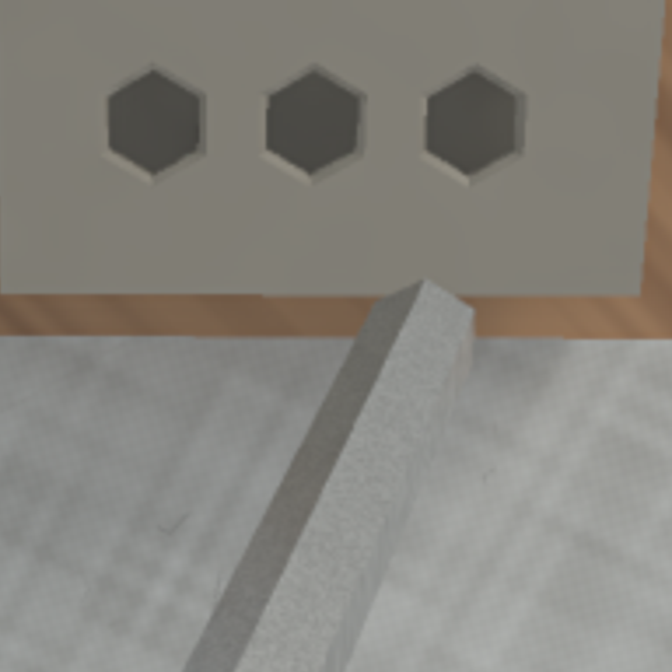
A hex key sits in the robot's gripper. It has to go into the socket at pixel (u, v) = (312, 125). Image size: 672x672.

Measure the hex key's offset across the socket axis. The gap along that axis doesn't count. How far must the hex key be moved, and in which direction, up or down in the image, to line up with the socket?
10.3 mm up
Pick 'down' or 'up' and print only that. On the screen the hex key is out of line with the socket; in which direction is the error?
down
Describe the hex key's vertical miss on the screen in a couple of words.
Too far down
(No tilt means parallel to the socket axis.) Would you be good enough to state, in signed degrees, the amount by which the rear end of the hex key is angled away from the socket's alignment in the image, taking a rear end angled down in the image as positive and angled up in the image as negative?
+10.4°
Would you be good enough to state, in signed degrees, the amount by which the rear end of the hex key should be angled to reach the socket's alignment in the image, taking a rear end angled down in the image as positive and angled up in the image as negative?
-10.4°
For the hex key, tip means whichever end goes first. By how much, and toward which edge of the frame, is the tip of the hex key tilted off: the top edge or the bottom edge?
10.4° toward the top edge
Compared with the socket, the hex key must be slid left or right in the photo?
Left
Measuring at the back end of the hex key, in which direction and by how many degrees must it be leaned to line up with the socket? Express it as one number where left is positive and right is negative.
-15.9°
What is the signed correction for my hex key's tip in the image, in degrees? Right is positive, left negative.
-15.9°
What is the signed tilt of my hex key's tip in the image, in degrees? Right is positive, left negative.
15.9°
